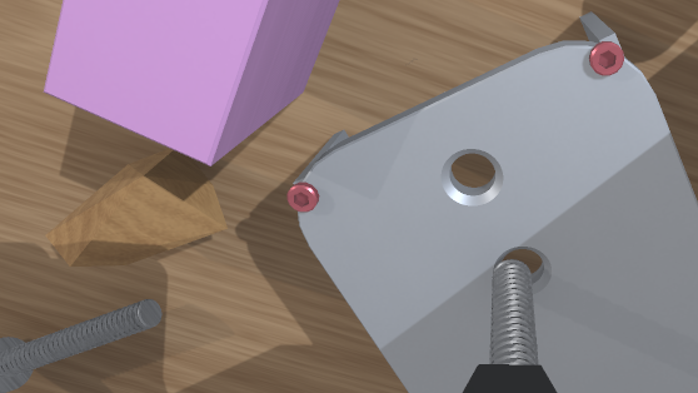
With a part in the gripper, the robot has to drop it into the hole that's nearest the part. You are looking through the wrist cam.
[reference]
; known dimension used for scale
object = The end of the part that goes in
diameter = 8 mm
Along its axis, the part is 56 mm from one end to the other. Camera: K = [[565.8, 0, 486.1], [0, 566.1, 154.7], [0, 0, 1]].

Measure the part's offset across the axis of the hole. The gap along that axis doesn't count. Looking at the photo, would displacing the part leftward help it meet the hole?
No
